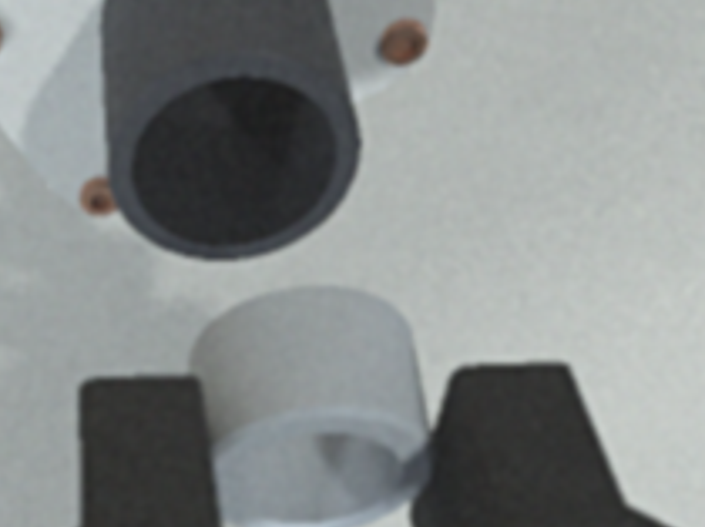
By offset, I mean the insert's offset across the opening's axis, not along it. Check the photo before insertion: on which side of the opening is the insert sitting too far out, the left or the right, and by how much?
The right, 4 mm
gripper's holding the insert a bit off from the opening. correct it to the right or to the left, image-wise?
to the left
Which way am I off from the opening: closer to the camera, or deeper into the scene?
Deeper into the scene.
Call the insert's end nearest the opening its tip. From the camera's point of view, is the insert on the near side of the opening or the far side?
The far side.
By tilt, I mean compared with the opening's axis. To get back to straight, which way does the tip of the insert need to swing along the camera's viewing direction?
Away from the camera
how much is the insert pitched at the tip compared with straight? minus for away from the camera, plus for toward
+6°
